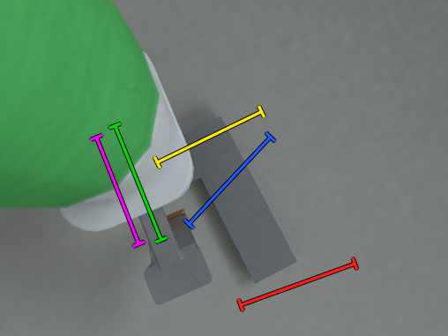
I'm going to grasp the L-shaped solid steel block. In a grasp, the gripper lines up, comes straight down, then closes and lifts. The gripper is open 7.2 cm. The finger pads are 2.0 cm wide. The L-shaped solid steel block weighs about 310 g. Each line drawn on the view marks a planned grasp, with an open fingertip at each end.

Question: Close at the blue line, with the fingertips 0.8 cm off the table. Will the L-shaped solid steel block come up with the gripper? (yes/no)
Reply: yes
